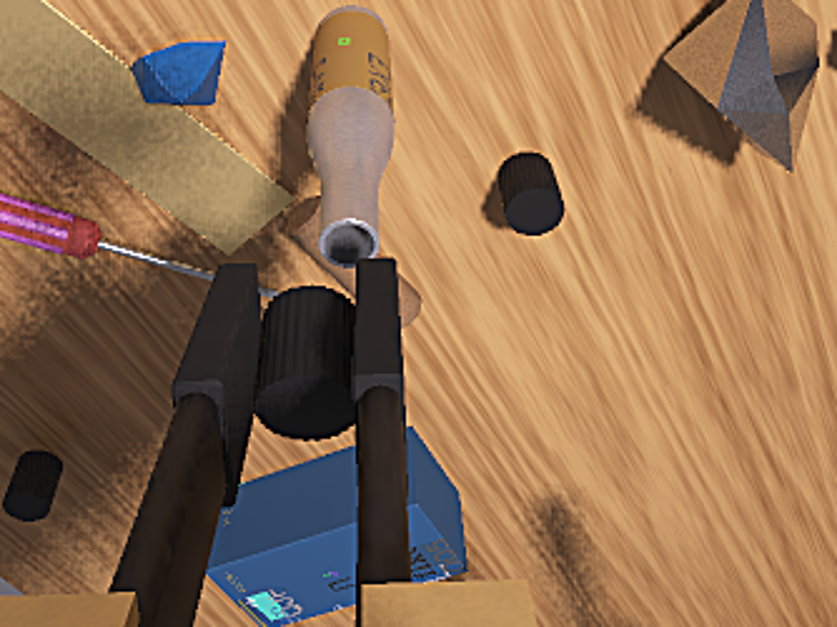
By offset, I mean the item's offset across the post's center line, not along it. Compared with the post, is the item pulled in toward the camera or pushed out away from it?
Pushed out
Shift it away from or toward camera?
Toward
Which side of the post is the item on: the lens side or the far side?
the far side
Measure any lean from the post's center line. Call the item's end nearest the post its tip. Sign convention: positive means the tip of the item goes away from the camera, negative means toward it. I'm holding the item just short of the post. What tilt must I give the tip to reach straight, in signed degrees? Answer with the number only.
5
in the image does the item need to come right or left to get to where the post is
right
